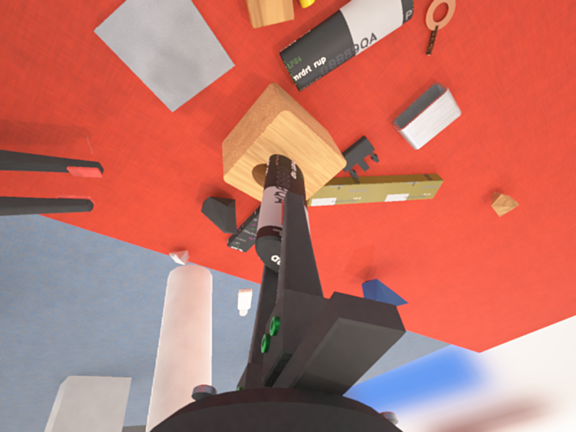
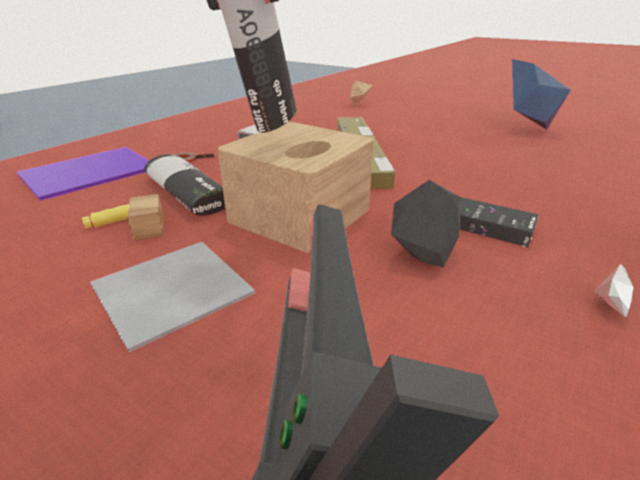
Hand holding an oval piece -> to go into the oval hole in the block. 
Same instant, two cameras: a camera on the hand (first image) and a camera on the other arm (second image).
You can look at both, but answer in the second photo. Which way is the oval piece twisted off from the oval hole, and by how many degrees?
Clockwise, 2.4°

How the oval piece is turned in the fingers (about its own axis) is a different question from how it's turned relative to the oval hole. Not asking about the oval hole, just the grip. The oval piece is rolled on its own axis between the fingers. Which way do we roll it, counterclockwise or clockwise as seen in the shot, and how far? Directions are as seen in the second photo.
Counterclockwise, 27.0°

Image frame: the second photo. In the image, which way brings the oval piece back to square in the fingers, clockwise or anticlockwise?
anticlockwise

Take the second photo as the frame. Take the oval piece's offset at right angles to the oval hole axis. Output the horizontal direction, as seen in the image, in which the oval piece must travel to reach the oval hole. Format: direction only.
right

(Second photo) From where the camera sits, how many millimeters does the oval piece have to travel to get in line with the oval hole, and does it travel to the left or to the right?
19 mm, to the right

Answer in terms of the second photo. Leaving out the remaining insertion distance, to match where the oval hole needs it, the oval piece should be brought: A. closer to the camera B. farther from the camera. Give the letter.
A

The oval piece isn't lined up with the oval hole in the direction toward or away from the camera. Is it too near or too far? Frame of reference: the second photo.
Too far

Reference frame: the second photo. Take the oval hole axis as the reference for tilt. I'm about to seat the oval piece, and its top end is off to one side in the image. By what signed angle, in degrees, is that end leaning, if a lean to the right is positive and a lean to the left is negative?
-9.9°

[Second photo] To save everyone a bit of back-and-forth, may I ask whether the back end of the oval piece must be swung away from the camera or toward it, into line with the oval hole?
Away

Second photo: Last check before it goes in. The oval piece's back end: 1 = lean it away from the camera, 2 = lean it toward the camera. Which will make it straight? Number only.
1
